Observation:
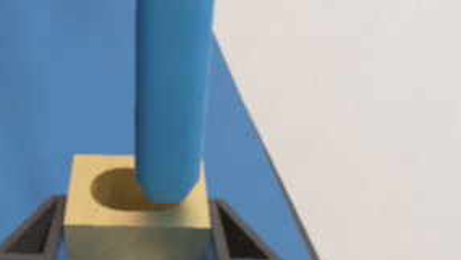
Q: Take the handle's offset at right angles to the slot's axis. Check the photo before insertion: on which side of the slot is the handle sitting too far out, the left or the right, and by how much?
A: The right, 4.9 mm

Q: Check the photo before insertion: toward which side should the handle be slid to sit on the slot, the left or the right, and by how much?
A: The left, 4.9 mm

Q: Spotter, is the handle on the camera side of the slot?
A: Yes

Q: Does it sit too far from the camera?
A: No.

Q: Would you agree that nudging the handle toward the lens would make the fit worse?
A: Yes

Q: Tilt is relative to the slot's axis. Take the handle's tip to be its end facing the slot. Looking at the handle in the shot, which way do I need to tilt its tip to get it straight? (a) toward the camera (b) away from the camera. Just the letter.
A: b

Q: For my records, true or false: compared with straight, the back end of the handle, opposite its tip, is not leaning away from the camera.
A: False
